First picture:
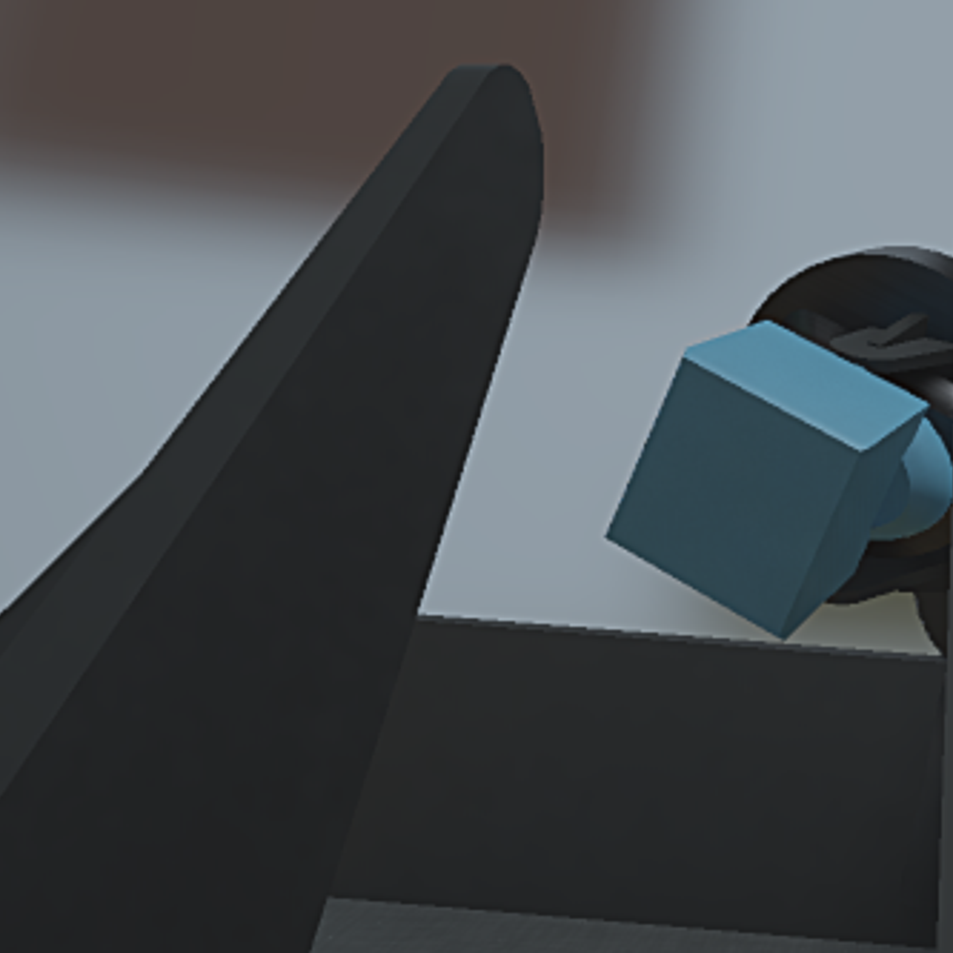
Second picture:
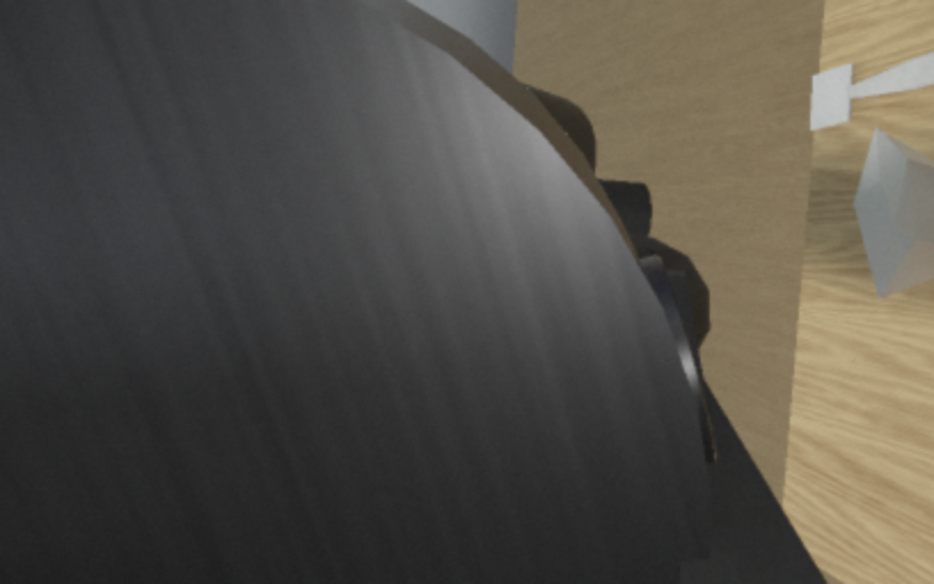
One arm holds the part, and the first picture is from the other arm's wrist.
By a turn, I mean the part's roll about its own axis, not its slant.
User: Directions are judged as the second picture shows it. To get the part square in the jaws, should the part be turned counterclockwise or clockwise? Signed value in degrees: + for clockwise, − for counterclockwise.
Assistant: 14.9
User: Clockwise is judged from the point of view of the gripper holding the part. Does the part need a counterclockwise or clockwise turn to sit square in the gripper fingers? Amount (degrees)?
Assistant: clockwise, 14.9°
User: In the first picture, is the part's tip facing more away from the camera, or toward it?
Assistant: toward
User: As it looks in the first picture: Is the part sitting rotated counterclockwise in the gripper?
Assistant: no
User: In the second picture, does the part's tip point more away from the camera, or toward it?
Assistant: away
